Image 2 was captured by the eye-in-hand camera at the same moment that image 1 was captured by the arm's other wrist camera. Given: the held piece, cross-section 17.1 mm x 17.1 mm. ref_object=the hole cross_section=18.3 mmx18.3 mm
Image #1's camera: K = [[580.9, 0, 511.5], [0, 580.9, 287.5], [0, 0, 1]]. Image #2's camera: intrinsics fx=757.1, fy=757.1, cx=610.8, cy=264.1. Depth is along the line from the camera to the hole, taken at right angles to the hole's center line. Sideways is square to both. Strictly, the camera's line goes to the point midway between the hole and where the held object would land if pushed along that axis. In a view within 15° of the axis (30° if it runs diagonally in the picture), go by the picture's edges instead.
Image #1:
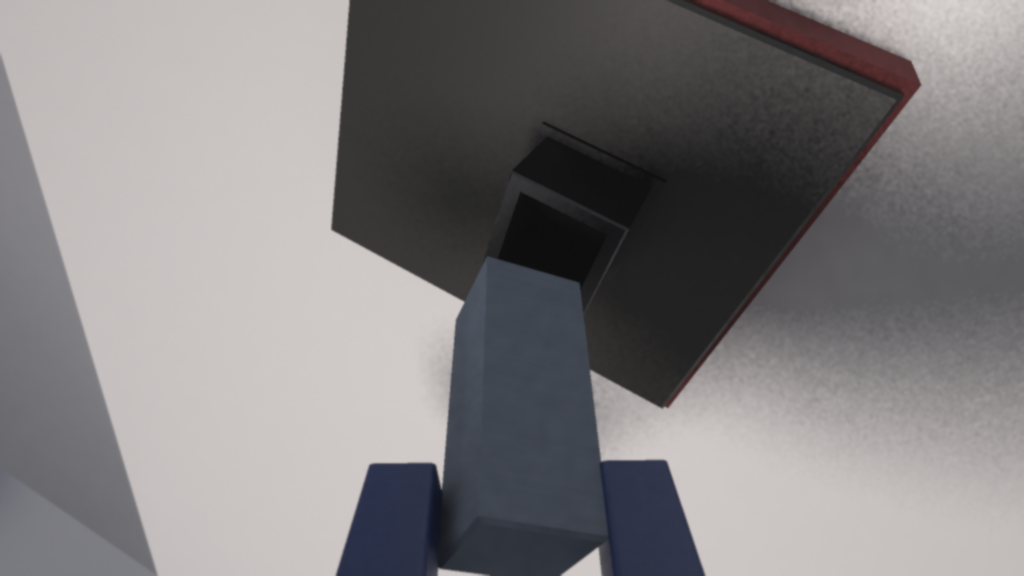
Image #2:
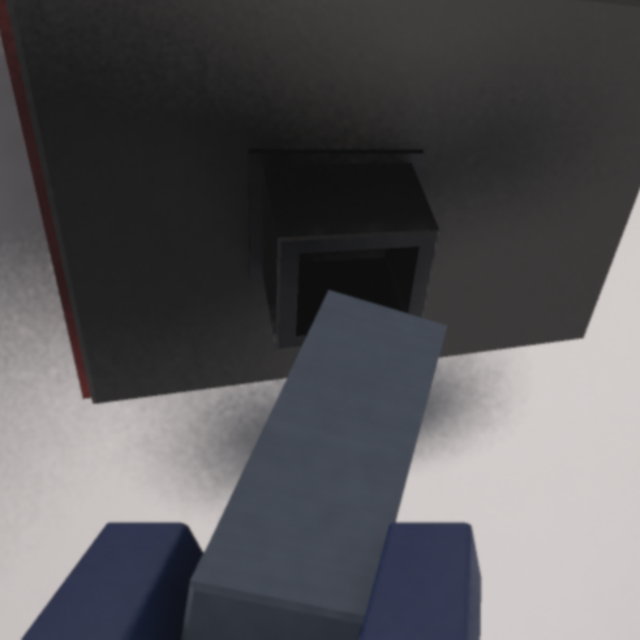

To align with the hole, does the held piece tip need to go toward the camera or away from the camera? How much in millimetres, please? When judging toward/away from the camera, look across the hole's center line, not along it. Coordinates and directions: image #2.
away, 2.5 mm

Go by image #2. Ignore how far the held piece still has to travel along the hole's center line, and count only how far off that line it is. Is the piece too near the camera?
Yes

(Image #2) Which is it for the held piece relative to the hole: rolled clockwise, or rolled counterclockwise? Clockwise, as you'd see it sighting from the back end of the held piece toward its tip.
clockwise

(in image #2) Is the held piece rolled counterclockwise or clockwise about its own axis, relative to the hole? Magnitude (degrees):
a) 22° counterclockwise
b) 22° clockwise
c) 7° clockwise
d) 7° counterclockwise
c

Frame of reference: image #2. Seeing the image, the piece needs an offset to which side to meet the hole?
The left

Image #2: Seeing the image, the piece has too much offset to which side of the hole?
The right

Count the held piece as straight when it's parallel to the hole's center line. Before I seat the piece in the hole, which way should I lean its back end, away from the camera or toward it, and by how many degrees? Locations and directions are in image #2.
Away from the camera, by 10 degrees.

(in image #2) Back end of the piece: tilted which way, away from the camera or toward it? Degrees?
Toward the camera, 10°

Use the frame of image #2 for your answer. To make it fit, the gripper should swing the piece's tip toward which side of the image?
Left

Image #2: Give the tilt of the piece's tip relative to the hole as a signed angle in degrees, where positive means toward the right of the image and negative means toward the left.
+24°

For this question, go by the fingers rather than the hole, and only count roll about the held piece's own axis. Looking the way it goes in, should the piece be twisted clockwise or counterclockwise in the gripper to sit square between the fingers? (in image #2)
It should be twisted counterclockwise in the gripper.
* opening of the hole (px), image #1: (548, 249)
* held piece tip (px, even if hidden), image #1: (515, 299)
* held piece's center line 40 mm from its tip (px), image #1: (518, 518)
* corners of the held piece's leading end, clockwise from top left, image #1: (489, 257), (574, 281), (538, 336), (459, 316)
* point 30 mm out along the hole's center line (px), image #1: (480, 342)
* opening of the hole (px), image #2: (357, 291)
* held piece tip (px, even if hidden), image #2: (377, 346)
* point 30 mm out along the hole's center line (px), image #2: (399, 440)
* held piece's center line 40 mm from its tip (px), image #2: (285, 600)
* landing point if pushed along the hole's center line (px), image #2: (358, 280)
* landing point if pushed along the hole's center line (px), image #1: (544, 259)

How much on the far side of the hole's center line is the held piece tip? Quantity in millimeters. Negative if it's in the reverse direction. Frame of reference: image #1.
2.5
